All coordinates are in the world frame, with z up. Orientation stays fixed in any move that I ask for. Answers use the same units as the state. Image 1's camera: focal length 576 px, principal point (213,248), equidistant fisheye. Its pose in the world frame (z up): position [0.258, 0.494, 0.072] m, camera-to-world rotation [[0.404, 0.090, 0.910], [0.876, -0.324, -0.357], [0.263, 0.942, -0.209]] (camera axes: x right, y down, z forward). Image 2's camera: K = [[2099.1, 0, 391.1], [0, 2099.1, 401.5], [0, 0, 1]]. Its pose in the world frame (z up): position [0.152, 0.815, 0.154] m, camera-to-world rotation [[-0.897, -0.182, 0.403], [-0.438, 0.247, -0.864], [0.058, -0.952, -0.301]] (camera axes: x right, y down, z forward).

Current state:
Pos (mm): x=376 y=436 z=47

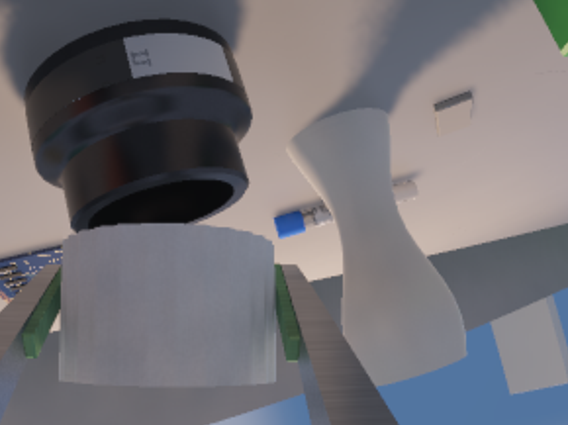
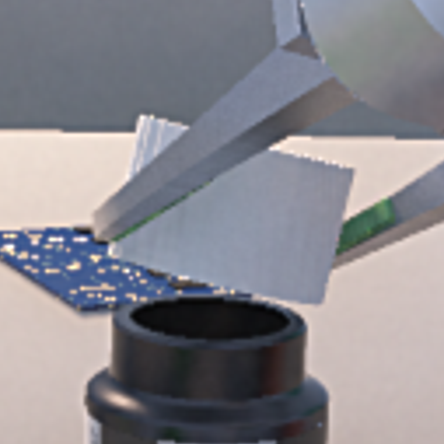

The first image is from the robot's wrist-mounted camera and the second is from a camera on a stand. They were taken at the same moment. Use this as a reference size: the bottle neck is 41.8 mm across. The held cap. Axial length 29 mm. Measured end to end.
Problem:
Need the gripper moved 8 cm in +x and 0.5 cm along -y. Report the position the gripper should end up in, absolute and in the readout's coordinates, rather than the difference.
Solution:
x=456 y=431 z=47
